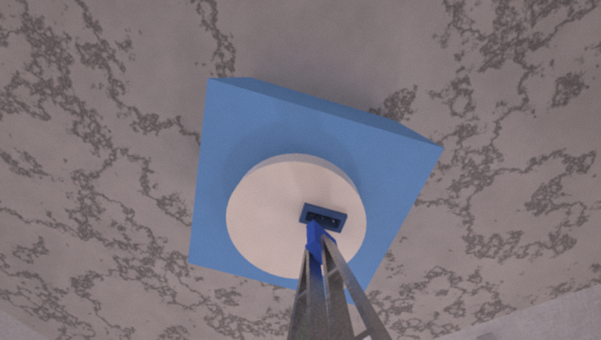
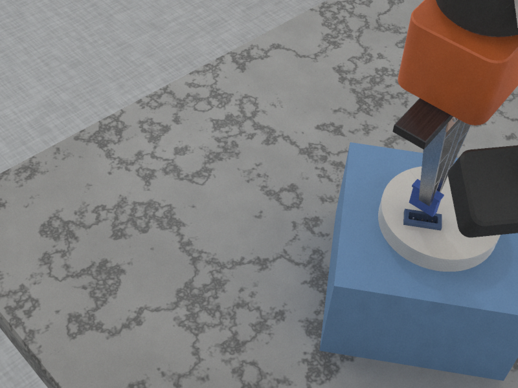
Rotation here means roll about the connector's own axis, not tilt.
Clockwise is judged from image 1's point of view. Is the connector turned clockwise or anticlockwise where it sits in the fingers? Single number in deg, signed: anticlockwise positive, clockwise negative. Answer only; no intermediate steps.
0
